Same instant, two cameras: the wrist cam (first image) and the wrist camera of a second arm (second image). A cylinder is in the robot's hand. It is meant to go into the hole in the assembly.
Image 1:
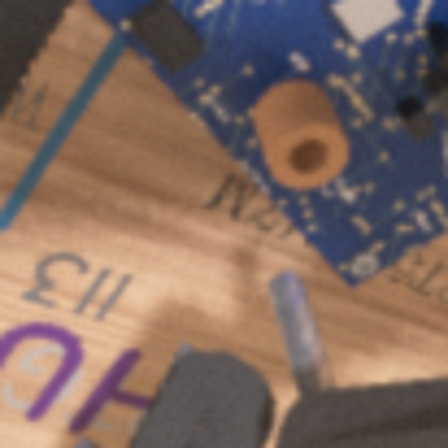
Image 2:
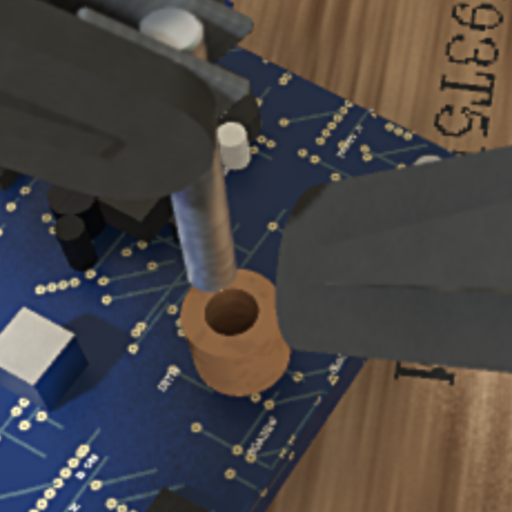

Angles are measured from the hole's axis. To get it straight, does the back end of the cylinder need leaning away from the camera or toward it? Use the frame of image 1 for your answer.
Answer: Toward the camera
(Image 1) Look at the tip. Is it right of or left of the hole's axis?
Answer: left
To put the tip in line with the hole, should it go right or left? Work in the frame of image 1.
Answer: right
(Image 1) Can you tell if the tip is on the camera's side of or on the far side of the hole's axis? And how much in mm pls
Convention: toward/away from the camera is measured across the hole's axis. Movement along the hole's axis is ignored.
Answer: 5.5 mm to the camera's side
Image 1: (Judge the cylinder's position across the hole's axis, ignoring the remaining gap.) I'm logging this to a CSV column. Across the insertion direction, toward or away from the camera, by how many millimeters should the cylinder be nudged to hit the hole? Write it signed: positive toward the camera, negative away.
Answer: -5.5
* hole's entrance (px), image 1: x=309, y=157
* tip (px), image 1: x=283, y=284
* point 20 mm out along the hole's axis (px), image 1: x=341, y=243
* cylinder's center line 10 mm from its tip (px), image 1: x=301, y=340
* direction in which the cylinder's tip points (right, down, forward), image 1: [-0.26, -0.80, 0.55]
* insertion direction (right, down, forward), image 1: [-0.25, -0.77, 0.59]
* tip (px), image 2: x=212, y=272
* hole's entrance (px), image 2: x=231, y=312
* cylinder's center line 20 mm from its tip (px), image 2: x=192, y=158
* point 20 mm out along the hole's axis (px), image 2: x=210, y=229
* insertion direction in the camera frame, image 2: [-0.09, 0.48, 0.87]
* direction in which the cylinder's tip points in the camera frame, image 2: [-0.13, 0.50, 0.85]
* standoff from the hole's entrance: 29.3 mm
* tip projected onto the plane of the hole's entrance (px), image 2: x=245, y=389
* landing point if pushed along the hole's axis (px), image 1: x=241, y=151
